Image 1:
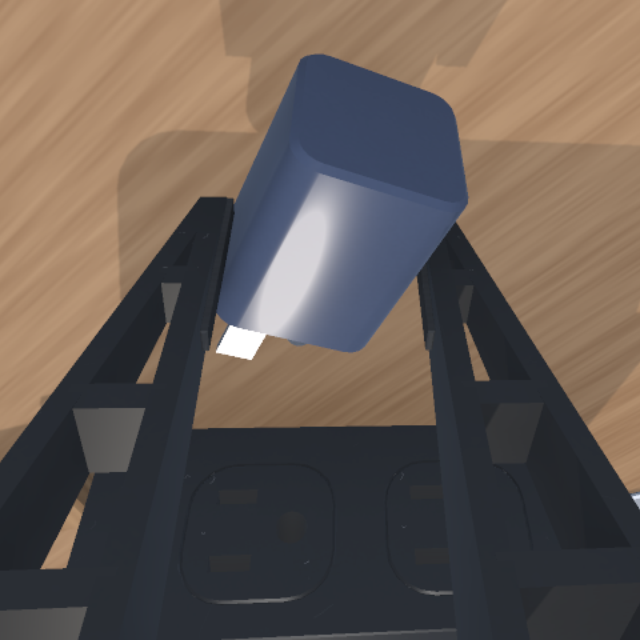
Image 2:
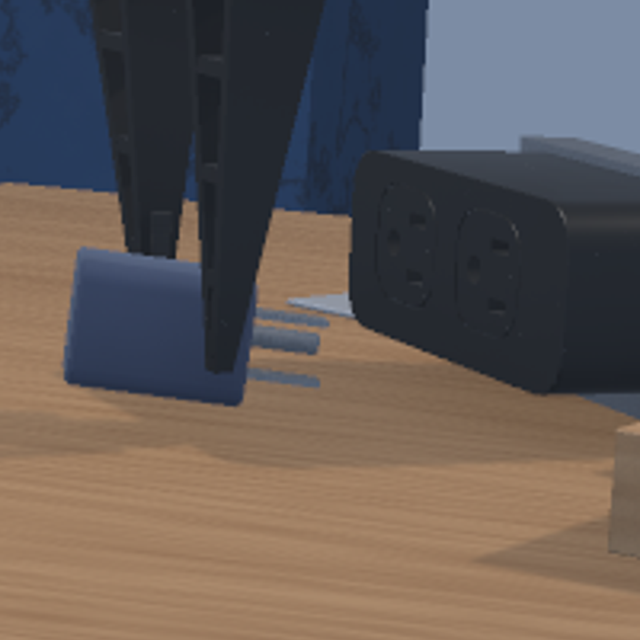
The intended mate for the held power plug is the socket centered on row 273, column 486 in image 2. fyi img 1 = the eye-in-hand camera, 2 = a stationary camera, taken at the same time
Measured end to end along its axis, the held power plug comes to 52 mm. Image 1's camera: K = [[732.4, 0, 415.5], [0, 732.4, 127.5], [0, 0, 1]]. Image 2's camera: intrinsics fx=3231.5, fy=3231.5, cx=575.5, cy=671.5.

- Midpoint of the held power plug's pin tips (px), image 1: (265, 329)
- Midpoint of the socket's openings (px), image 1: (260, 528)
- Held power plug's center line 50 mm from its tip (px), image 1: (377, 135)
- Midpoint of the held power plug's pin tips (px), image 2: (320, 348)
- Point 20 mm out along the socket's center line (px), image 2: (403, 273)
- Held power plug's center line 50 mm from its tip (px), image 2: (82, 316)
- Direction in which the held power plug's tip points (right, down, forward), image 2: [0.97, 0.12, 0.21]
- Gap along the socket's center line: 38.4 mm
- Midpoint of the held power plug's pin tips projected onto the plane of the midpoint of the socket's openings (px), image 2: (481, 345)
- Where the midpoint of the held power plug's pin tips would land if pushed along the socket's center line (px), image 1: (269, 453)
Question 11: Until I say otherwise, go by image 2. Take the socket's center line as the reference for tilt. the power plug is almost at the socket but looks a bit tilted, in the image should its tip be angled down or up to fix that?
its tip should be angled up.
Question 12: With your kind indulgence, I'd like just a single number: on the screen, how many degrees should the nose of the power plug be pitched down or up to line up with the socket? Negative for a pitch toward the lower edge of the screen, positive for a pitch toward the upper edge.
+9°
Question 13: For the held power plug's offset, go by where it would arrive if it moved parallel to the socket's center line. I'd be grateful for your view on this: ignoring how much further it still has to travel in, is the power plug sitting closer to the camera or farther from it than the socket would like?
farther
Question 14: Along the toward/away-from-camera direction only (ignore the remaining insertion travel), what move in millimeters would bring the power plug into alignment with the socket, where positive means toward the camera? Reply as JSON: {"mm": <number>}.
{"mm": 3.0}
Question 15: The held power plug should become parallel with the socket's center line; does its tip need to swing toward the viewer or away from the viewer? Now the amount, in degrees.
Away, 19°
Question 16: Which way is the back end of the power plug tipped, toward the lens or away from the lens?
Away from the lens
